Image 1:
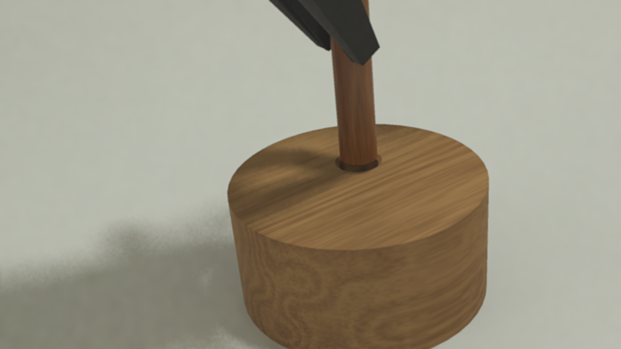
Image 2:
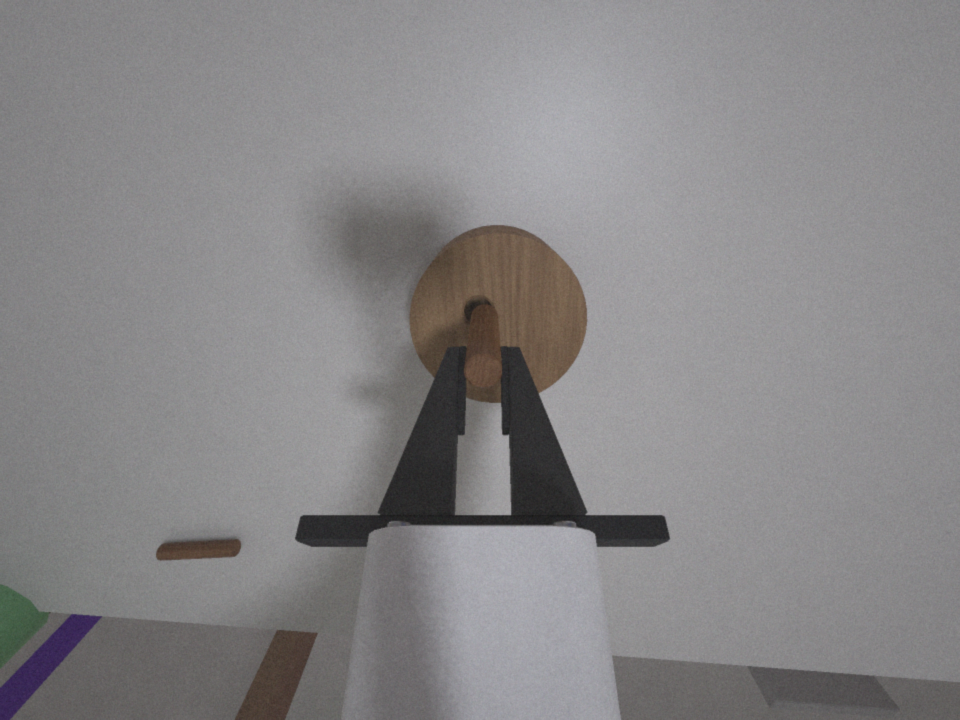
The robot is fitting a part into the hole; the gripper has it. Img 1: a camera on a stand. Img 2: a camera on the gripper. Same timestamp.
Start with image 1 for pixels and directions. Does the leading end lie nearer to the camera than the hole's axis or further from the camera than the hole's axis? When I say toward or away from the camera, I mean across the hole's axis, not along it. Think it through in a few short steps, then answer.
Image 1: leading end at [358, 158], hole at [358, 160]
Image 2: leading end at [484, 317], hole at [478, 311]
Let g be the gap along the axis, d the offset away from image 1's camera, and s the offset to the right in image 1
s ≈ 0.2 mm
In image 1 it looks 0.8 mm out along the axis: 0.89 g + 0.45 d = 0.8
In image 2 it looks 2.7 mm across the axis (right is positive): -0.88 d + 0.47 s = 2.7
Solving: g = 2.4 mm, d = -3.0 mm
Answer: Nearer
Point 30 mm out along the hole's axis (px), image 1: [351, 65]
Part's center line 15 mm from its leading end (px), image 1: [355, 110]
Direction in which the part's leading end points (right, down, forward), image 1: [0.09, 0.88, 0.46]
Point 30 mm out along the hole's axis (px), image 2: [476, 338]
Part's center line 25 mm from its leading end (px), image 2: [484, 339]
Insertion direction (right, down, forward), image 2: [0.00, -0.42, 0.91]
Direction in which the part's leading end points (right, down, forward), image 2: [0.00, -0.42, 0.91]
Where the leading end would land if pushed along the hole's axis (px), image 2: [484, 315]
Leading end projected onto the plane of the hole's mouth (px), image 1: [359, 165]
